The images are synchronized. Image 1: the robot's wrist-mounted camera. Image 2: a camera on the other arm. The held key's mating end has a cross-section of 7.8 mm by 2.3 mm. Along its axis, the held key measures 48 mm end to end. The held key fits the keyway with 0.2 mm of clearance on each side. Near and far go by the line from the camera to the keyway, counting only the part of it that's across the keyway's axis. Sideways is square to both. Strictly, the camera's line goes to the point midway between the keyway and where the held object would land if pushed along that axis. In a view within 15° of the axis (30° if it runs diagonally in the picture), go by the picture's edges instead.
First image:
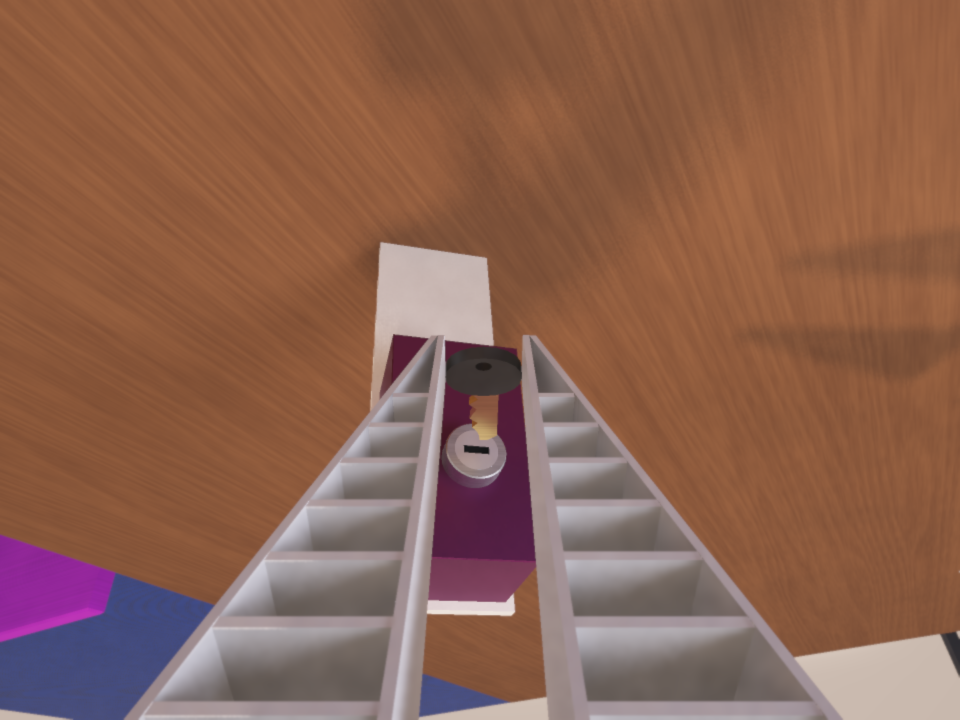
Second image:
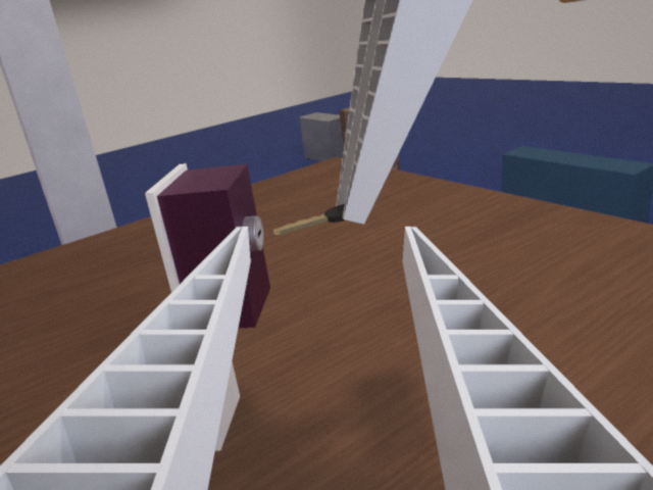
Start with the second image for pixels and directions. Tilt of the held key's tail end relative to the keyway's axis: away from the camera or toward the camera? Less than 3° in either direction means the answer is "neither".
Away
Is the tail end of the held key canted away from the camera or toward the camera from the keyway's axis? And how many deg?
Away, 11.4°
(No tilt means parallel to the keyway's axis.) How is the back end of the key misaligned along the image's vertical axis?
Tilted up
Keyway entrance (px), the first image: (476, 449)
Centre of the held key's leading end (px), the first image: (483, 436)
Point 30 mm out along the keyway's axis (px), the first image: (502, 395)
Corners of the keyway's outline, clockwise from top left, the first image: (463, 445), (489, 447), (489, 454), (463, 452)
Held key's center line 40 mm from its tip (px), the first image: (483, 369)
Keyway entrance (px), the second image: (259, 233)
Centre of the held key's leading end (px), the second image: (273, 232)
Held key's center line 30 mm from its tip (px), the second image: (326, 216)
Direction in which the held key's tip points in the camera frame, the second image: [-0.96, 0.28, -0.05]
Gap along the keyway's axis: 8.2 mm
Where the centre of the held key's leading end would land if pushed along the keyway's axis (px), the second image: (259, 233)
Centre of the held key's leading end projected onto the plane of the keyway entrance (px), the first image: (477, 449)
